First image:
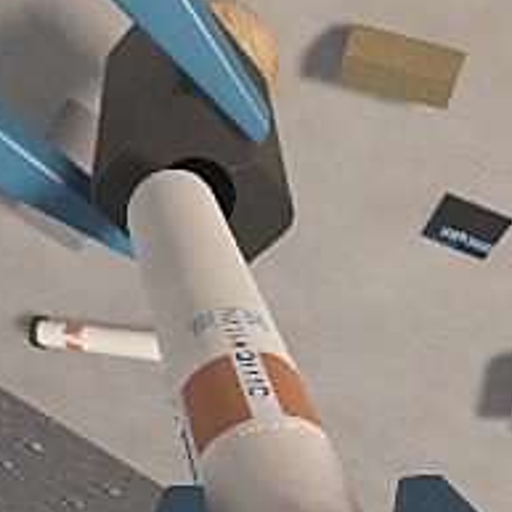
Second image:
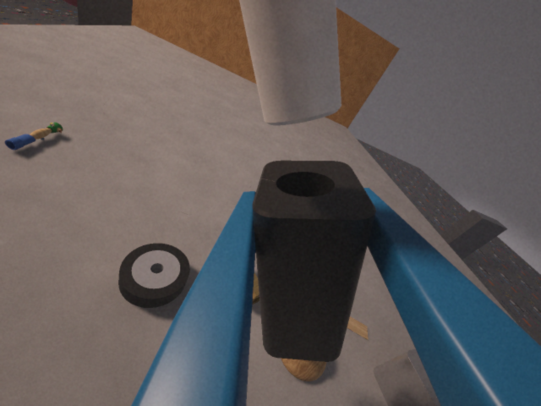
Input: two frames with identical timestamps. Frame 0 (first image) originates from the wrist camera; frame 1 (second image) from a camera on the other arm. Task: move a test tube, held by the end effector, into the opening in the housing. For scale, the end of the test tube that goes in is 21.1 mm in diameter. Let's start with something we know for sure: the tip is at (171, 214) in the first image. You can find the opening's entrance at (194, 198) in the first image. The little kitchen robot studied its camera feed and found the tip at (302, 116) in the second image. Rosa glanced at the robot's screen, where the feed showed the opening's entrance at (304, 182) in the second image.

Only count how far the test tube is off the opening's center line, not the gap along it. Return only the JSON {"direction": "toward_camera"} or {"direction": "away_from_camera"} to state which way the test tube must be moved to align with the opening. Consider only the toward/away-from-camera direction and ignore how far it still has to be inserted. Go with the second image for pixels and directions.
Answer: {"direction": "away_from_camera"}
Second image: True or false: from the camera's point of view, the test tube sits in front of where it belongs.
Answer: True
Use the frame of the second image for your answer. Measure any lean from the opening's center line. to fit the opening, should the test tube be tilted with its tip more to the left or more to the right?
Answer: left
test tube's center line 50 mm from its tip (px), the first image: (212, 329)
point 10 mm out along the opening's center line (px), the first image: (195, 218)
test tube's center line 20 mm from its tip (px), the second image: (290, 29)
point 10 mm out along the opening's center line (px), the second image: (306, 157)
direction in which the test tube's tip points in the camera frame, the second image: [0.20, 0.87, 0.45]
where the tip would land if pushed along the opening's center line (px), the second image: (298, 197)
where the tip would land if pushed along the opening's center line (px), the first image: (170, 161)
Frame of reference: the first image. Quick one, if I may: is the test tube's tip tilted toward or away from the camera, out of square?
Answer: Away
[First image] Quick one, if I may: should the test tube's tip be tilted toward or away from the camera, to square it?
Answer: Toward
